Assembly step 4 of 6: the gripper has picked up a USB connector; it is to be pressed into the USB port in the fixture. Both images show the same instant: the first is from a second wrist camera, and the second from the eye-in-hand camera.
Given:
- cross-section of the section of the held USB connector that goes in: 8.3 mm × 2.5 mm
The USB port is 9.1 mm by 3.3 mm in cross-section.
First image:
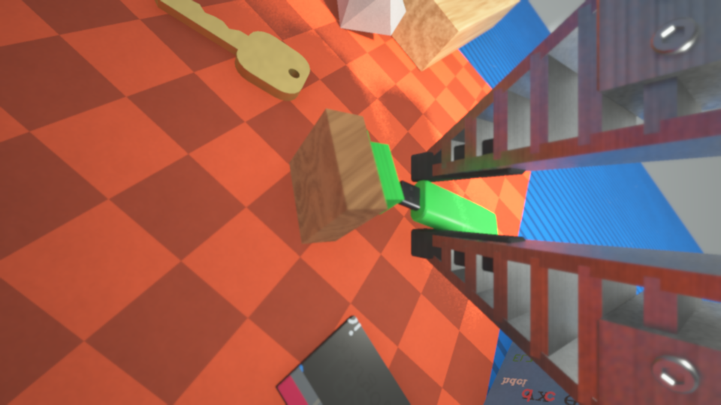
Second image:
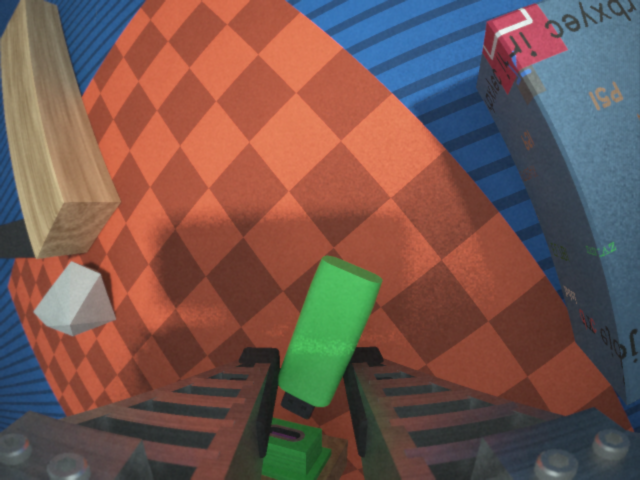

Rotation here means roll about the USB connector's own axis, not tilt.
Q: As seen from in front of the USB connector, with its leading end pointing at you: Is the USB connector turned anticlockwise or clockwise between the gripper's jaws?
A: anticlockwise

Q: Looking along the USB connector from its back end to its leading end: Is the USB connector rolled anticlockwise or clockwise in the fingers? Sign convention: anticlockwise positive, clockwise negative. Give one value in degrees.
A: -22

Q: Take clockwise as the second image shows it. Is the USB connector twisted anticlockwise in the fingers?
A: no

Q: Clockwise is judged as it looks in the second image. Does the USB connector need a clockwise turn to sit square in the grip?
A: no
